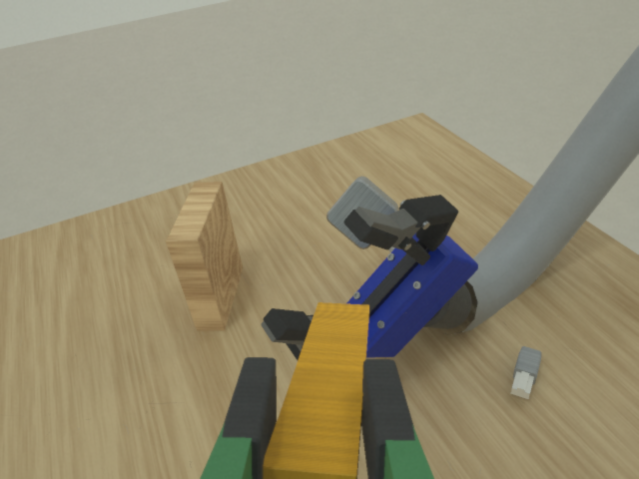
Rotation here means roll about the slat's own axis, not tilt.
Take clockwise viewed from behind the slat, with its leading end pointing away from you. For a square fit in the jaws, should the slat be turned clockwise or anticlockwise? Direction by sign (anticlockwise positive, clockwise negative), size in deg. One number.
0
